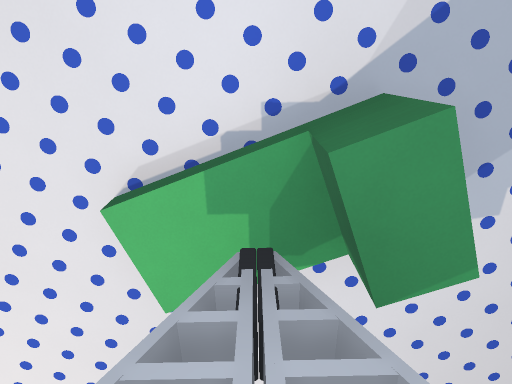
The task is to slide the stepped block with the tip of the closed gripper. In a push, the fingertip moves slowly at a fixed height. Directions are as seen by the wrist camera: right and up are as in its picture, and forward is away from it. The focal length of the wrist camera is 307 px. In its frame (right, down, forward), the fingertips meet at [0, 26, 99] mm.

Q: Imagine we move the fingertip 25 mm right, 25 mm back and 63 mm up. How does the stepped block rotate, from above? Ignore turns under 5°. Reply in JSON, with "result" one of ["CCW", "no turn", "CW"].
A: {"result": "CW"}

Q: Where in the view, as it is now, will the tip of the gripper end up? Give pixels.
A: [359, 38]

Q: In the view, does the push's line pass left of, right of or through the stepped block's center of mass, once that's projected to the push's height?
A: Left of it

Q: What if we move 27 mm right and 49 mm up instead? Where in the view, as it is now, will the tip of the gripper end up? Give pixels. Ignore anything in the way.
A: [340, 122]

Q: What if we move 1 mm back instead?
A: [257, 273]
